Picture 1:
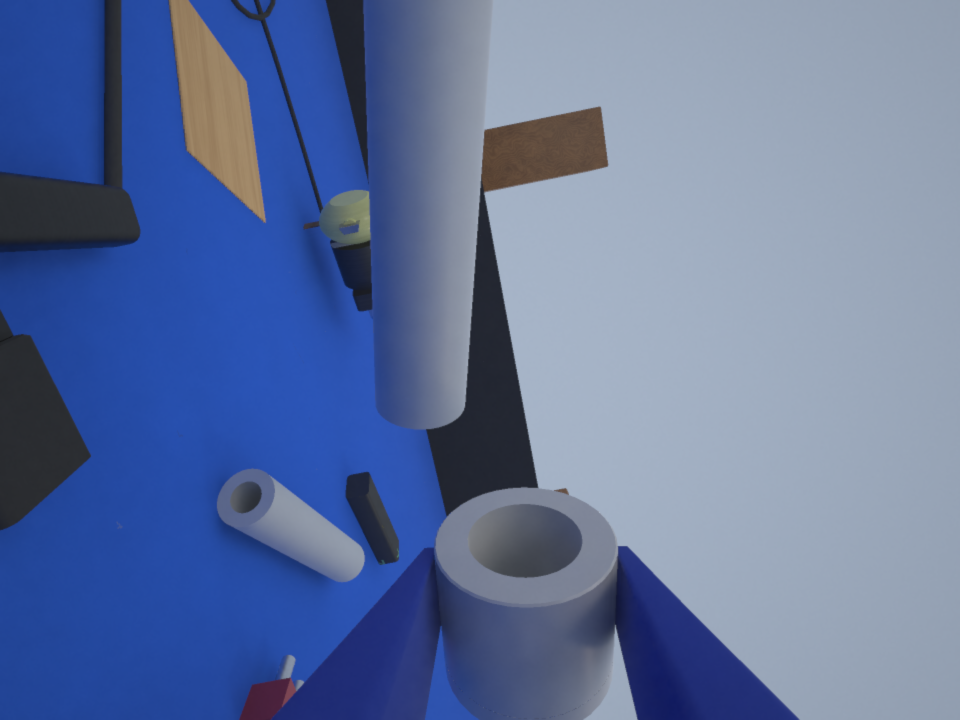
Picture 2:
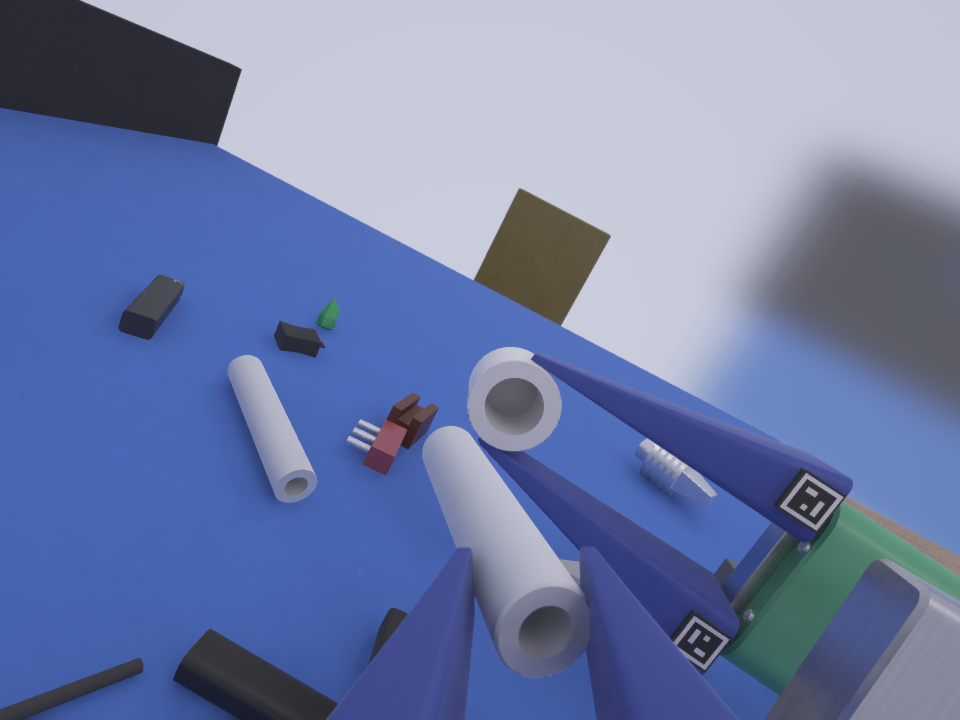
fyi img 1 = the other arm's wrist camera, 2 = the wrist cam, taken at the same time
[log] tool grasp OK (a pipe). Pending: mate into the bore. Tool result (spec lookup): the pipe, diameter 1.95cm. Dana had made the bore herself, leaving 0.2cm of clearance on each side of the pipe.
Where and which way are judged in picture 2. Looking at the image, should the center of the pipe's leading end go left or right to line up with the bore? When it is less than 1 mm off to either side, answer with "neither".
right
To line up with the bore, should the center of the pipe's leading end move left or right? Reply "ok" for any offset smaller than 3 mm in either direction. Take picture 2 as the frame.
right
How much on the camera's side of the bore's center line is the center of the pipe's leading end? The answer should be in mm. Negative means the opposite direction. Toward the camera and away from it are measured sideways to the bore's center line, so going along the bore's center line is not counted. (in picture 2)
-9.7
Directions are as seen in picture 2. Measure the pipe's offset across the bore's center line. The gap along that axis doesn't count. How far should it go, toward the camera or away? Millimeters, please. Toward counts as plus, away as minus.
+9.7 mm
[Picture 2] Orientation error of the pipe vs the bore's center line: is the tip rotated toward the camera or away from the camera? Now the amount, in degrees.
away, 1 deg
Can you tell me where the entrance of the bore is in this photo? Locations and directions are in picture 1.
[524, 537]
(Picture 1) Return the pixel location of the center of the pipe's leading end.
[420, 401]
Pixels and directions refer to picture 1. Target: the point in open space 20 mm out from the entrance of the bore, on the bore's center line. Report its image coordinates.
[521, 452]
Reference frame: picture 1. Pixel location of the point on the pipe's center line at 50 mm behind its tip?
[425, 167]
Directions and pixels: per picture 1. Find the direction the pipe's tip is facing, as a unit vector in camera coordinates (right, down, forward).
[-0.07, 0.85, 0.52]
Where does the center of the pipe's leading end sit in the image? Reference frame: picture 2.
[449, 452]
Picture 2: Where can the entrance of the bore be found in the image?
[514, 406]
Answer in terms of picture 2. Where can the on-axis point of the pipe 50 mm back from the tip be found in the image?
[480, 510]
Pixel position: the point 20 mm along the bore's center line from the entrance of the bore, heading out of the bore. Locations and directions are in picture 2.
[517, 421]
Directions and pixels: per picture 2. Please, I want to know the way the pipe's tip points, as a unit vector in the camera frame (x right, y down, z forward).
[-0.22, -0.17, 0.96]
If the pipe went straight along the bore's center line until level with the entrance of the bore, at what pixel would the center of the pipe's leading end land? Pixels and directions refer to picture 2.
[452, 431]
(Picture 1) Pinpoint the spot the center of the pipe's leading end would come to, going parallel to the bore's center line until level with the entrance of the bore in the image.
[429, 496]
